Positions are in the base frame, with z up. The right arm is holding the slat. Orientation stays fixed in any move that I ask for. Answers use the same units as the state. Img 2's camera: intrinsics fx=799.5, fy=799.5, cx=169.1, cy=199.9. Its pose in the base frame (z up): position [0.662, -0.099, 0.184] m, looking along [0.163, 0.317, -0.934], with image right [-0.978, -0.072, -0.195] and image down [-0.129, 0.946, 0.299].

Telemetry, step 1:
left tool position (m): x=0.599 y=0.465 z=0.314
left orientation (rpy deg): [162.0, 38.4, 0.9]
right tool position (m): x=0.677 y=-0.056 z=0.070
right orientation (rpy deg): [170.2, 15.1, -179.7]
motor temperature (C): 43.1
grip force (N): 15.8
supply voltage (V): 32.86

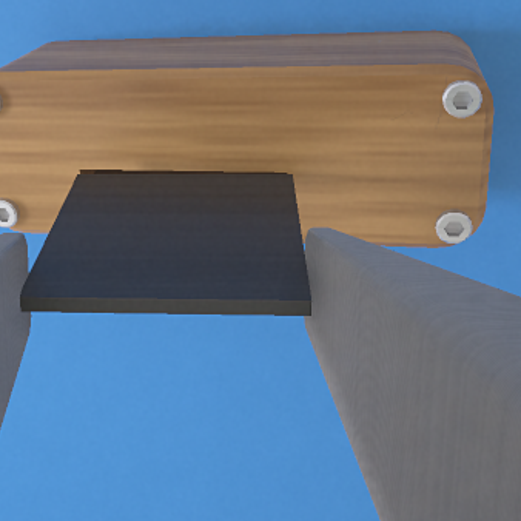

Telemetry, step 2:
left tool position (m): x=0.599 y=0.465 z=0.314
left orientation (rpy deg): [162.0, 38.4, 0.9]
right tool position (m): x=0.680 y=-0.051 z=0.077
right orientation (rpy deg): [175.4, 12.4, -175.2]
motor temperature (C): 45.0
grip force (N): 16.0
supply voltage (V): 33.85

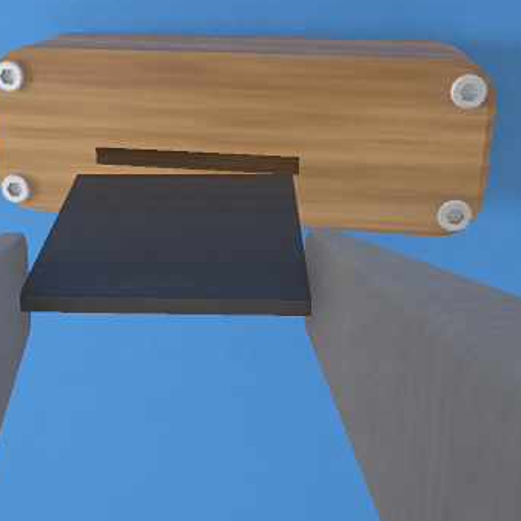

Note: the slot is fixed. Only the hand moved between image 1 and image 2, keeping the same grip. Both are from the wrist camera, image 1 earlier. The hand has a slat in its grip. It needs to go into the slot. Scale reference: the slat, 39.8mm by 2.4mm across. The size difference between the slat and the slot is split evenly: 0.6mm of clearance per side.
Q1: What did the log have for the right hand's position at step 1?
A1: x=0.677 y=-0.056 z=0.070
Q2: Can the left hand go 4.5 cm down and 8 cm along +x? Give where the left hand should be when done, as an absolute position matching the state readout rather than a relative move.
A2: x=0.679 y=0.465 z=0.269
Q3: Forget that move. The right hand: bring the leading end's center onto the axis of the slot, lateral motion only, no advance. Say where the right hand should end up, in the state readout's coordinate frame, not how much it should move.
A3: x=0.680 y=-0.051 z=0.077
